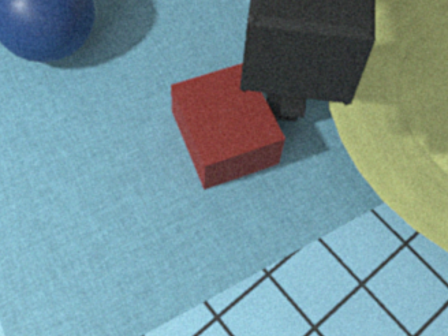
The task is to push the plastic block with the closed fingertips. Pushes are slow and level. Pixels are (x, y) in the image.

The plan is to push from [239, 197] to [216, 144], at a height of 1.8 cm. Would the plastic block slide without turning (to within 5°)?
No.

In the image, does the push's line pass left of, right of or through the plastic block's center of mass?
Left of it
